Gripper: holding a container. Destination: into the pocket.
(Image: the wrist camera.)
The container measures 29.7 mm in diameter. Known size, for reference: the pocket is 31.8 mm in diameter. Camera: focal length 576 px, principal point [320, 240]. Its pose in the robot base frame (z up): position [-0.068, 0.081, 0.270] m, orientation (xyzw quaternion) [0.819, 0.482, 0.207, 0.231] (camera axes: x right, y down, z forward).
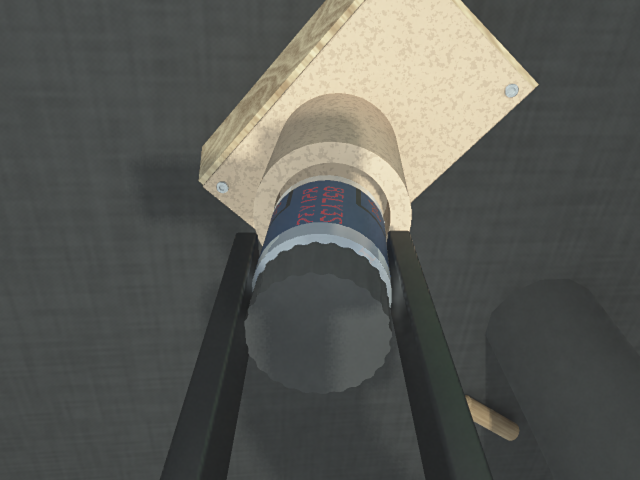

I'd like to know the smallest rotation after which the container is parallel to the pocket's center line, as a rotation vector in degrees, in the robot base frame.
[0, 0, 0]
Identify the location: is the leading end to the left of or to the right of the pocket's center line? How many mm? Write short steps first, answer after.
Leading end at [327, 225], pocket at [331, 218]
Gap along the axis ≈ 4.3 mm
Pushed straight in, it lands at [328, 218]
Its miss has a component of 3.2 px left
Scale that way ≈ 3.69 px/mm
Offset = 3.2 / 3.69 = 0.9 mm
=> left, 0.9 mm
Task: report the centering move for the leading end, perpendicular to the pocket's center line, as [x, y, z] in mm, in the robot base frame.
[0.4, 0.8, 0.1]
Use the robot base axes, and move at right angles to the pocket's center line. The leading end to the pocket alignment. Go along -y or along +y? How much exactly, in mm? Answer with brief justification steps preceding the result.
Move right ≈ 0.9 mm, along [0.50, 0.85, 0.18]
Move to the far side ≈ -0.1 mm, along [0.84, -0.53, 0.14]
y: 0.9 × 0.85 + -0.1 × -0.53 = 0.8 mm
=> +y, 0.8 mm
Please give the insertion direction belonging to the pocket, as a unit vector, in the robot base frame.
[0.21, 0.08, -0.97]
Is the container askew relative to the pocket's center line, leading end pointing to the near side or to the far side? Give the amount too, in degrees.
0 degrees
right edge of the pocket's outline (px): [390, 223]
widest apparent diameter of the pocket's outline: 117 px
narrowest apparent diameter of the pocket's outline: 106 px
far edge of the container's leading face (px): [324, 267]
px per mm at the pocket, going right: 3.7
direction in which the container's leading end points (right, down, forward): [0.05, -0.46, 0.89]
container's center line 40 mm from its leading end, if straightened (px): [319, 309]
